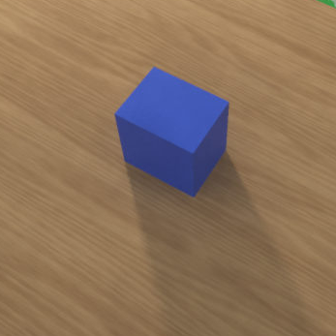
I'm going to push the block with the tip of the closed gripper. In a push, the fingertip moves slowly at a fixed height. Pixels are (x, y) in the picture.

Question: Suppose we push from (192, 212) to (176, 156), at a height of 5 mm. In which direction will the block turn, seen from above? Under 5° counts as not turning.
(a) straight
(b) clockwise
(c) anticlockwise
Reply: c
